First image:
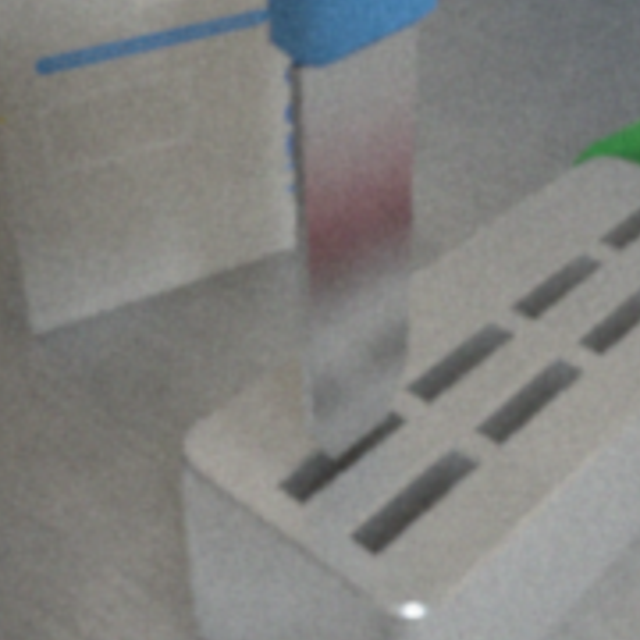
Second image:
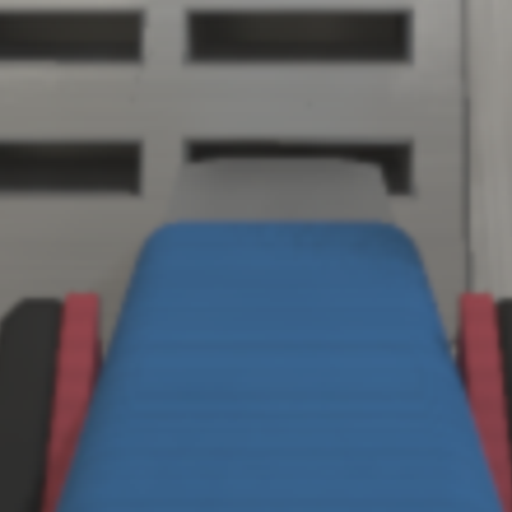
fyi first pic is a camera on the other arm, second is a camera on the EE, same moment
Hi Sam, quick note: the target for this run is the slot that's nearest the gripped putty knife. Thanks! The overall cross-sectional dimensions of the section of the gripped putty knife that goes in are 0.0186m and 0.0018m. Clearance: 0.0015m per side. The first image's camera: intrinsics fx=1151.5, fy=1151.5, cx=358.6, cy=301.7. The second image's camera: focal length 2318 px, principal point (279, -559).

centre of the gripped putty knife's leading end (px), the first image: (357, 437)
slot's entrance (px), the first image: (344, 449)
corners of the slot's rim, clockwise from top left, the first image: (275, 483), (382, 402), (408, 418), (302, 502)
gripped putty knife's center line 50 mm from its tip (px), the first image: (356, 100)
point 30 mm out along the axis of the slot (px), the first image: (351, 268)
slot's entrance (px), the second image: (298, 169)
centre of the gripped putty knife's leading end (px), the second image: (279, 162)
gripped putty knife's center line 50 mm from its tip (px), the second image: (279, 261)
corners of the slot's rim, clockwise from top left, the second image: (187, 143), (409, 143), (410, 195), (186, 195)
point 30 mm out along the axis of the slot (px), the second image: (295, 209)
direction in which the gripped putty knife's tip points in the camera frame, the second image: [0.00, 0.16, 0.99]
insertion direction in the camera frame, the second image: [0.02, 0.20, 0.98]
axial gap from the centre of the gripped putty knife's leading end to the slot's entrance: 1.5 mm
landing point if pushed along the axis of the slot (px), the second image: (279, 161)
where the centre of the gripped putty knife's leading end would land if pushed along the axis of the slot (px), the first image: (357, 445)
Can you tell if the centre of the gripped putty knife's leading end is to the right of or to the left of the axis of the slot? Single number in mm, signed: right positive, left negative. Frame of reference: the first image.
1.8
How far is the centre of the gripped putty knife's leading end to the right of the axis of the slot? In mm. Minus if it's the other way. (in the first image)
1.8
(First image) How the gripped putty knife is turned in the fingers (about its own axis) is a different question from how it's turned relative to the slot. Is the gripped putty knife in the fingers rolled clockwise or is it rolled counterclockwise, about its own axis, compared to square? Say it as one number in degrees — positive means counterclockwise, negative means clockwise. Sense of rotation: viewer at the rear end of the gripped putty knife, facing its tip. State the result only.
0.0
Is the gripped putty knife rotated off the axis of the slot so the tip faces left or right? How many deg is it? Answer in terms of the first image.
right, 2.2°
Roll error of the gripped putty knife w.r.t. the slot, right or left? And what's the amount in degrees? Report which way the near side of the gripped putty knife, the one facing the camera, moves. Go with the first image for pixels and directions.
0.0°
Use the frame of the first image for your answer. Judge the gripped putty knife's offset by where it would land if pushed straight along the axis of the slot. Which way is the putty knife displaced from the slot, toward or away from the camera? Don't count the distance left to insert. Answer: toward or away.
away
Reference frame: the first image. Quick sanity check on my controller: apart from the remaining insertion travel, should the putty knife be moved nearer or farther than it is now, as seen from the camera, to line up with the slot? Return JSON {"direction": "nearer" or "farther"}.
{"direction": "nearer"}
